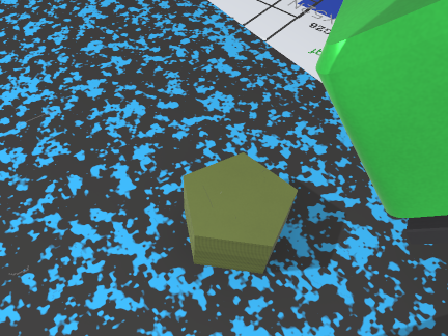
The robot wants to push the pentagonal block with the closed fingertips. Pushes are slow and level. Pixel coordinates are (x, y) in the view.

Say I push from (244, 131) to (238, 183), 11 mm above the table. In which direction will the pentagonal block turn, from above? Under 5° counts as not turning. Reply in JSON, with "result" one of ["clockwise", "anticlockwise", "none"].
{"result": "none"}
